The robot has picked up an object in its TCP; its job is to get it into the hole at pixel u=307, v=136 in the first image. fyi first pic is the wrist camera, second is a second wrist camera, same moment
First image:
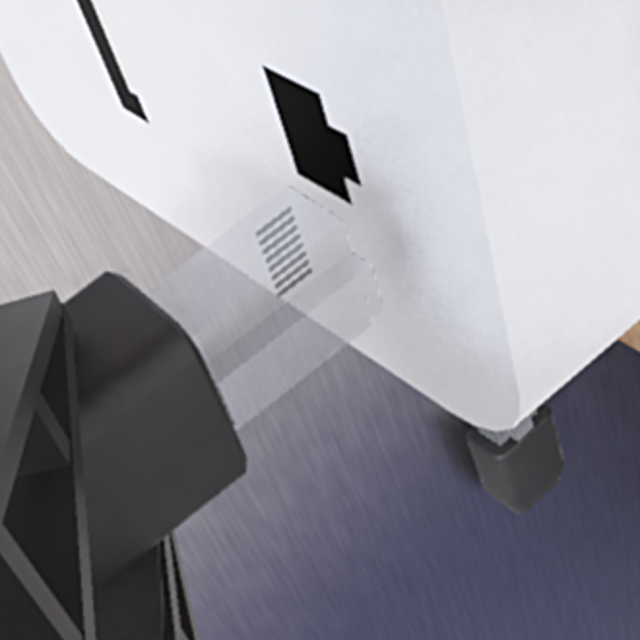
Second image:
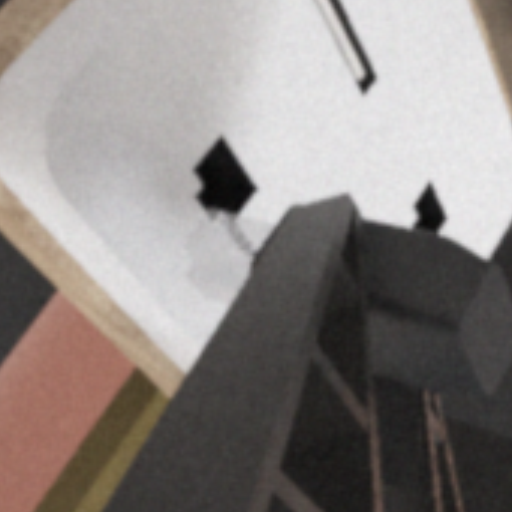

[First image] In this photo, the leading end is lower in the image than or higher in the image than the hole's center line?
lower
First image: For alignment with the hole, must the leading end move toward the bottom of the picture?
no
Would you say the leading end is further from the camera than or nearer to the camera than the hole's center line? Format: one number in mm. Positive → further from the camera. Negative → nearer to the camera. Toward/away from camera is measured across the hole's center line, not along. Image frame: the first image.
-8
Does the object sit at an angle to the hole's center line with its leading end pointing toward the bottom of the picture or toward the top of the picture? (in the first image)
down
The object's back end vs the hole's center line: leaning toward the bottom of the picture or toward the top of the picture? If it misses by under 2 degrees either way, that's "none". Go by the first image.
none
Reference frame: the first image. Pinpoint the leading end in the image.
[332, 254]
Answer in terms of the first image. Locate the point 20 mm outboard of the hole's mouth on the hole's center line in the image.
[127, 281]
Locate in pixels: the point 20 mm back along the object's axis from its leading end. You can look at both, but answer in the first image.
[131, 409]
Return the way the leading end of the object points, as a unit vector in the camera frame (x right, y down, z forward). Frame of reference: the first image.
[0.79, -0.61, 0.09]
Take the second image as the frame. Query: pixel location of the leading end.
[214, 253]
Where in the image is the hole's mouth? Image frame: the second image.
[226, 179]
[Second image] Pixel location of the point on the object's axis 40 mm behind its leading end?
[470, 325]
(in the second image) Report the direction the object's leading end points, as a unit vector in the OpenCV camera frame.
[-0.78, -0.23, 0.58]
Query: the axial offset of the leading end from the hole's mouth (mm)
8 mm
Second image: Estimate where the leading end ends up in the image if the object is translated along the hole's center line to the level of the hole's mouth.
[177, 241]
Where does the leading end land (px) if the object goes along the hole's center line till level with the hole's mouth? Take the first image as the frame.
[408, 191]
